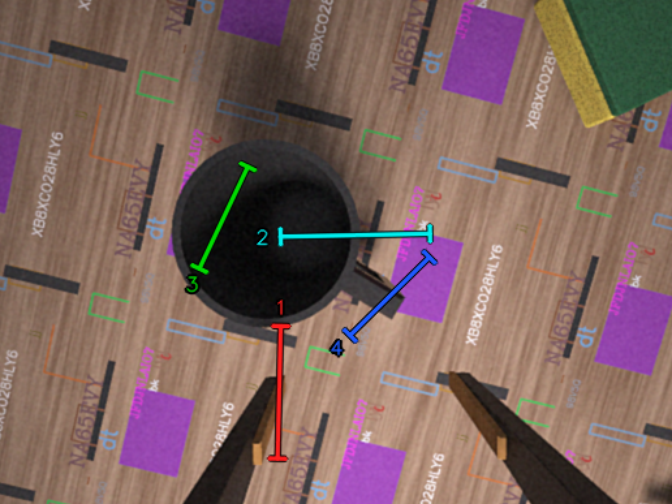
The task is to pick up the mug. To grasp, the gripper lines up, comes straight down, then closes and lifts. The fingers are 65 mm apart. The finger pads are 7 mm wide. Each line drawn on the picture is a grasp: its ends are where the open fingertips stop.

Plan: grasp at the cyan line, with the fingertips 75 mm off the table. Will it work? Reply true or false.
true
